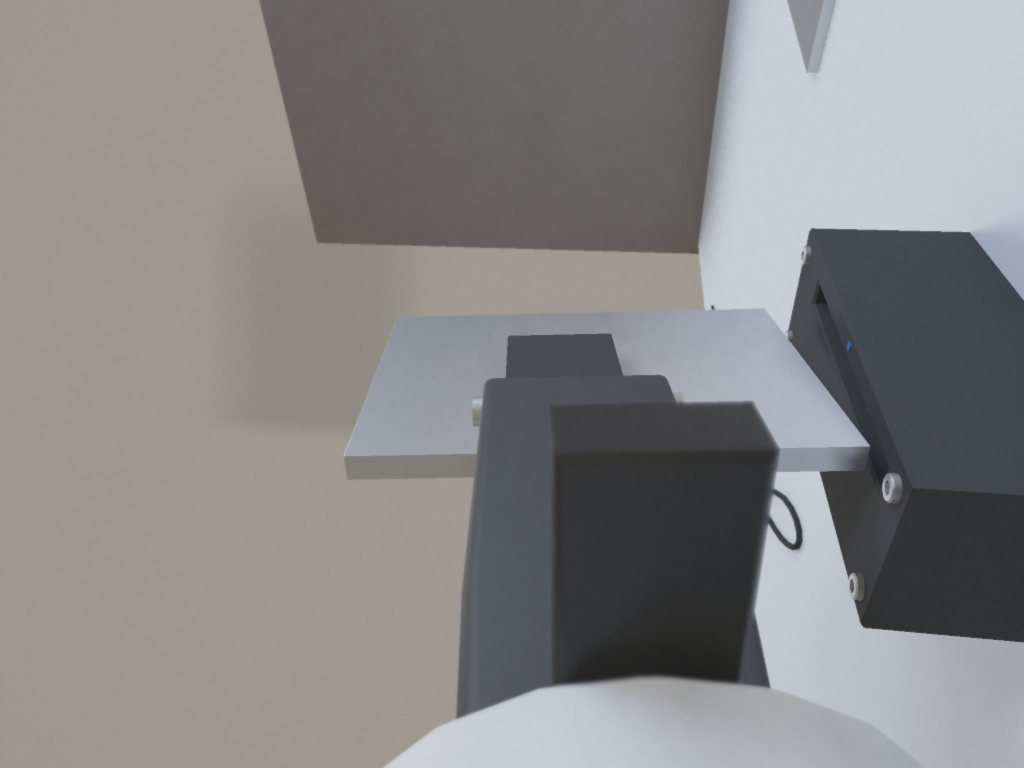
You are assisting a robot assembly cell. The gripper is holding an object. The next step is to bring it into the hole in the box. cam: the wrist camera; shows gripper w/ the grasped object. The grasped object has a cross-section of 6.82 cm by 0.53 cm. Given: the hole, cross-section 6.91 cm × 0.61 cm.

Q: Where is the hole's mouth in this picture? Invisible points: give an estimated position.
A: (843, 370)
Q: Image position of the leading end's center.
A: (806, 375)
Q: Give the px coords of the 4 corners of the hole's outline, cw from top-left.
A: (817, 282), (887, 467), (878, 491), (812, 303)
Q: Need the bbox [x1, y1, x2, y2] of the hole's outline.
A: [812, 282, 887, 491]
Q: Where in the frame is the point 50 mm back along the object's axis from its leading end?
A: (584, 380)
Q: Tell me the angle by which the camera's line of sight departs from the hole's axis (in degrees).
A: 74°
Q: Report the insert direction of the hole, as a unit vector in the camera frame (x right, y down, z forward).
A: [0.99, 0.05, -0.13]
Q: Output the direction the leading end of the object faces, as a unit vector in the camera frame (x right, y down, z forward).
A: [1.00, -0.02, -0.03]
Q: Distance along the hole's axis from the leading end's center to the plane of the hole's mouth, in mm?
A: 7.1 mm
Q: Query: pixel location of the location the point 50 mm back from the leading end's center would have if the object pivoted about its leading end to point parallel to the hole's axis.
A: (583, 364)
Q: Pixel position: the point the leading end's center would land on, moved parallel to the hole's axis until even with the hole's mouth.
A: (840, 377)
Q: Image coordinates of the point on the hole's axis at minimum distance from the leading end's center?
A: (809, 369)
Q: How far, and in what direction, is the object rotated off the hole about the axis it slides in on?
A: 9 degrees counterclockwise
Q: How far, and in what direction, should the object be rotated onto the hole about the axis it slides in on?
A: 9 degrees clockwise
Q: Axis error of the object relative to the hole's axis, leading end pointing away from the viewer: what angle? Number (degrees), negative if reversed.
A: 6
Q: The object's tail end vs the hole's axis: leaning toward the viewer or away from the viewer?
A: toward
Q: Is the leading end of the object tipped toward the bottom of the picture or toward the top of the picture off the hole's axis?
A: up
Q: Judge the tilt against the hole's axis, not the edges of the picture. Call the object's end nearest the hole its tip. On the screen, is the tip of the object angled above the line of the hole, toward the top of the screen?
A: Yes
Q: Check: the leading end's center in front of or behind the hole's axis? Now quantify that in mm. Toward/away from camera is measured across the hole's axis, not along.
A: behind, 2.2 mm
